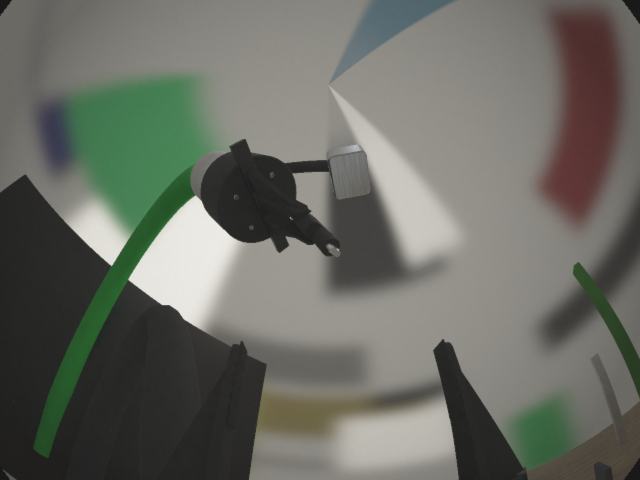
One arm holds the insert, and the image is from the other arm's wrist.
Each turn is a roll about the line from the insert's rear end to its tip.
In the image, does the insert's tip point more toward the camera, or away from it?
toward

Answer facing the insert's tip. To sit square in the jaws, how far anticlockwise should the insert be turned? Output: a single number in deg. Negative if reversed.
-28

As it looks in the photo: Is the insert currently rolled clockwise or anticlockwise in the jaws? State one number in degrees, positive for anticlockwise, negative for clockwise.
+28

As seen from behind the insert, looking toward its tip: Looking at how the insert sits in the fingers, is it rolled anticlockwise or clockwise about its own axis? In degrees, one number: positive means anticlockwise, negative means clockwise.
-28
